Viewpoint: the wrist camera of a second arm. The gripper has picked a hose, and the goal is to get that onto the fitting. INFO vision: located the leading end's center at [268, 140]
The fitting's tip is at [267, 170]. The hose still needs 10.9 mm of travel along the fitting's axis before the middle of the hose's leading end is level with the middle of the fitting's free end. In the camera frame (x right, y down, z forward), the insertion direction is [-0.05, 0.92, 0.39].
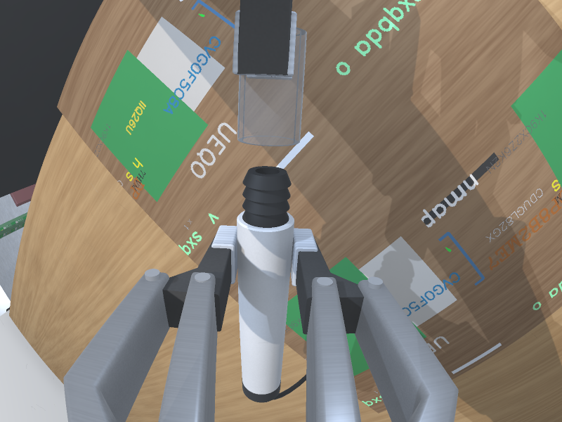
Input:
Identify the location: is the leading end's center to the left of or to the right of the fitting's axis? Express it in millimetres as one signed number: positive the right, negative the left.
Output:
0.0
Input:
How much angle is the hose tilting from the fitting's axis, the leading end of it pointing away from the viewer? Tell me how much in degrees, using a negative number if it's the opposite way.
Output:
0.0
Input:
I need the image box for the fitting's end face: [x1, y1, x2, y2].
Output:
[248, 166, 286, 176]
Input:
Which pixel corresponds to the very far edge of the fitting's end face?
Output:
[267, 166]
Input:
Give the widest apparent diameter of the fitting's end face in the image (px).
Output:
38
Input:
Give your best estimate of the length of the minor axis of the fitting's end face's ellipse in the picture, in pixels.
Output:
10
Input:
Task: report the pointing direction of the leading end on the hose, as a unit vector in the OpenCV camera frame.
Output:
[-0.05, 0.92, 0.39]
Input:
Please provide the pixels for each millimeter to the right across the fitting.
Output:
2.8
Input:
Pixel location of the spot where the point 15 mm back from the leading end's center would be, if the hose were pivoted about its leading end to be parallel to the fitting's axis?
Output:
[270, 96]
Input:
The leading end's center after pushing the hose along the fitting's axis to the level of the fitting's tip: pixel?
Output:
[267, 170]
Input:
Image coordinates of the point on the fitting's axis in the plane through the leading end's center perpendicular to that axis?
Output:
[268, 140]
